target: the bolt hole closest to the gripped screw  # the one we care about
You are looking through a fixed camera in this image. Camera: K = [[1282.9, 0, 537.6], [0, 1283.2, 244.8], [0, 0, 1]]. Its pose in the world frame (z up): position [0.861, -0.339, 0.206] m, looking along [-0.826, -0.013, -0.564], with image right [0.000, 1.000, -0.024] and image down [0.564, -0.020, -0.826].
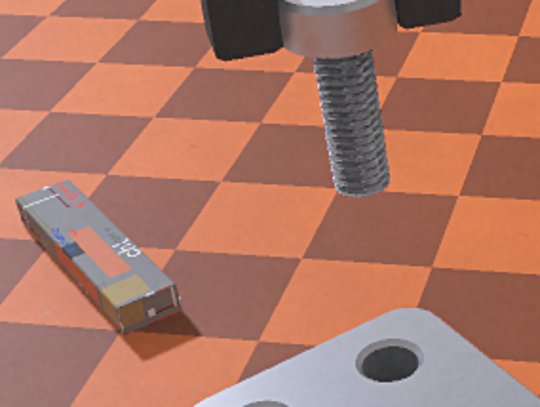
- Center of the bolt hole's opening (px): (389, 359)
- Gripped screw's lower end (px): (362, 184)
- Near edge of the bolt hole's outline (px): (392, 378)
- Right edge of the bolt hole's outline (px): (418, 356)
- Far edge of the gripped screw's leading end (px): (361, 170)
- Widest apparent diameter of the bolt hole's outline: 58 px
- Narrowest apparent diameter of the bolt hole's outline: 36 px

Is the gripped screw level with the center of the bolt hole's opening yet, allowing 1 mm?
No
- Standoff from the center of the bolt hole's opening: 39.6 mm
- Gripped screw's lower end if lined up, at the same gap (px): (369, 183)
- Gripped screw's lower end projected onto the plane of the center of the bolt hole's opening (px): (383, 361)

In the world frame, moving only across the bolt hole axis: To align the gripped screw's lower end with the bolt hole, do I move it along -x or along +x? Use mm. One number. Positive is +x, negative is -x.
-0.3

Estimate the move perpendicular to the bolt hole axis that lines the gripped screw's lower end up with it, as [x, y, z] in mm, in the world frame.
[-0.3, 1.1, 0.0]

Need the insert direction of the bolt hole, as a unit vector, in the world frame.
[0.00, 0.00, -1.00]

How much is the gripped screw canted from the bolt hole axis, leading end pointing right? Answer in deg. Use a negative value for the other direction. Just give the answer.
+2
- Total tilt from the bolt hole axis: 2°
